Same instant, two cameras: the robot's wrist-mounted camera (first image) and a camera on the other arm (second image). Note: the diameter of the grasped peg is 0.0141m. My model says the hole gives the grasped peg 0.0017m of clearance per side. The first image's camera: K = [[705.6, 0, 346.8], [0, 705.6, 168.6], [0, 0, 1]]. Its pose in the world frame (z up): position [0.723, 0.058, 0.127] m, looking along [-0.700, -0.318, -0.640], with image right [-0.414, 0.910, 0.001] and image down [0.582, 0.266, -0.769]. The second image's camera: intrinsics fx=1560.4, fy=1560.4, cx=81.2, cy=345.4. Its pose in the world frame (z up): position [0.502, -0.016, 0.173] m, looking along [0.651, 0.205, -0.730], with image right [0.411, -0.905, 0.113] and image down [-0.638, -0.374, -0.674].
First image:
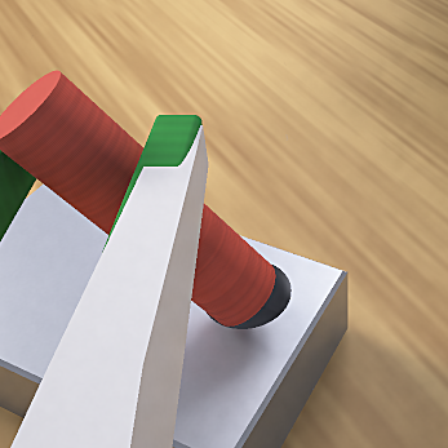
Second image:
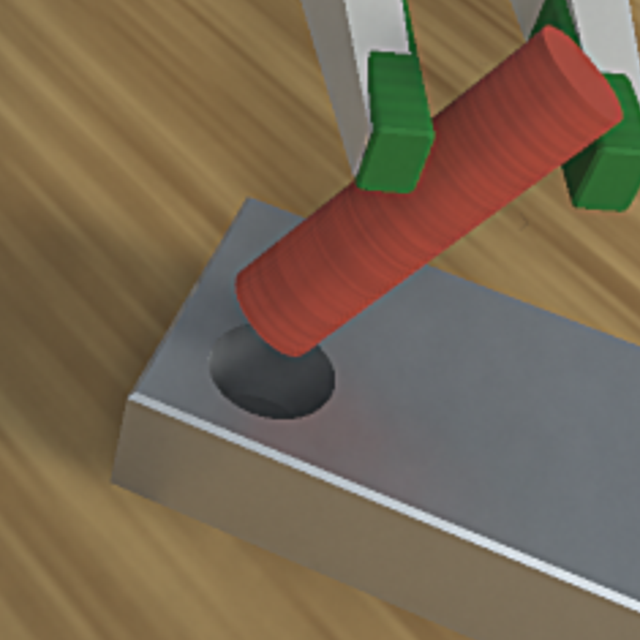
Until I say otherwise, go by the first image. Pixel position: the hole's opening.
(247, 293)
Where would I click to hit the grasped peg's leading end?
(245, 292)
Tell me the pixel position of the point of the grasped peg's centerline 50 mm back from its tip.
(30, 110)
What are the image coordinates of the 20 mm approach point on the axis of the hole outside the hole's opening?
(236, 219)
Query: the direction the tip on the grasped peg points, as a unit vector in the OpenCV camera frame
[0.55, 0.63, 0.55]
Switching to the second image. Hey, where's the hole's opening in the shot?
(272, 370)
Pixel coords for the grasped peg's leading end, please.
(272, 312)
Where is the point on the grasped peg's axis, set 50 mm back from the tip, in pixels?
(575, 80)
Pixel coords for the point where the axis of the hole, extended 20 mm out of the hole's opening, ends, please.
(303, 265)
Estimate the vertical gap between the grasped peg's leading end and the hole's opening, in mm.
6 mm
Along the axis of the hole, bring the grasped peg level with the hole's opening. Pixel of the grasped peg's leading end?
(263, 342)
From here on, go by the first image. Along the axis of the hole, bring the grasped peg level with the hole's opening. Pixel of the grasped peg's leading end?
(247, 313)
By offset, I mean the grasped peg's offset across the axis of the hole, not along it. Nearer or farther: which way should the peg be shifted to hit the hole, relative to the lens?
Farther
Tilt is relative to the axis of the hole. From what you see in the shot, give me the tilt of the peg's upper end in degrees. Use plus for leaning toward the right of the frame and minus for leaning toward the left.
-33°
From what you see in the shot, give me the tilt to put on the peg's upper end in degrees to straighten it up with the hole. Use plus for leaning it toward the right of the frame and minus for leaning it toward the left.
33°
